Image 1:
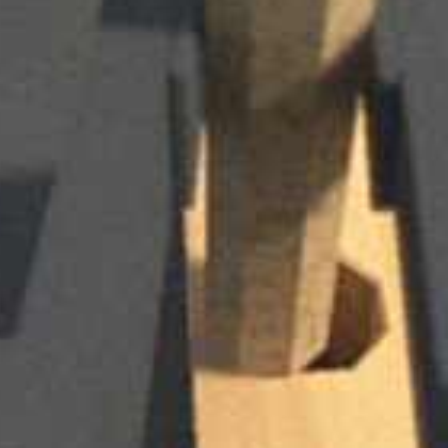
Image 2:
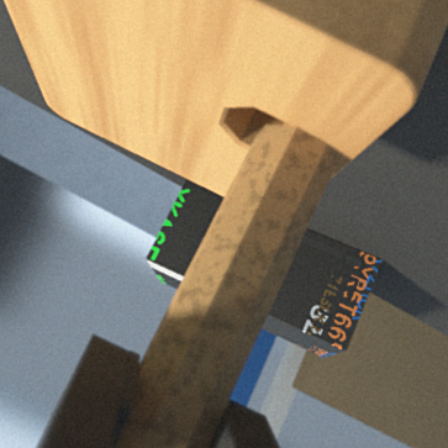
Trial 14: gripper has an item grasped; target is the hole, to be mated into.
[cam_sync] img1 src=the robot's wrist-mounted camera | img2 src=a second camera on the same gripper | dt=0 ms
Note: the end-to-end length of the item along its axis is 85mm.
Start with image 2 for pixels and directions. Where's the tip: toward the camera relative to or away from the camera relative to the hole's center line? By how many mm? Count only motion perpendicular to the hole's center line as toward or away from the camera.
Toward, 0.8 mm
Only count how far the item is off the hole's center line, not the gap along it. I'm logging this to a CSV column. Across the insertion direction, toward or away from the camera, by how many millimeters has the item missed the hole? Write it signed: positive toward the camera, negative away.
0.8
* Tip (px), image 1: (265, 321)
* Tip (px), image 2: (294, 150)
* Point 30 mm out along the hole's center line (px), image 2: (191, 280)
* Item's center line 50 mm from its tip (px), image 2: (168, 411)
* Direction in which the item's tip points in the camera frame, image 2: [0.45, -0.86, 0.25]
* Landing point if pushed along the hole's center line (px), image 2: (295, 148)
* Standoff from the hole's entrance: 0.4 mm
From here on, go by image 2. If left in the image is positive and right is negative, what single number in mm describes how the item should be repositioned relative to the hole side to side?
+6.7 mm
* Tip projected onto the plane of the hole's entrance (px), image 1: (265, 323)
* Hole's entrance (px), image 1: (318, 309)
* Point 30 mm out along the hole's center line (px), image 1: (330, 166)
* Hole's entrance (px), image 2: (261, 135)
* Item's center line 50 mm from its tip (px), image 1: (283, 64)
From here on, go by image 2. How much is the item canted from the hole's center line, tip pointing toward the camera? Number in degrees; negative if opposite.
-1
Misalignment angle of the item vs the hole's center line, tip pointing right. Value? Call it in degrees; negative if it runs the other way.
1
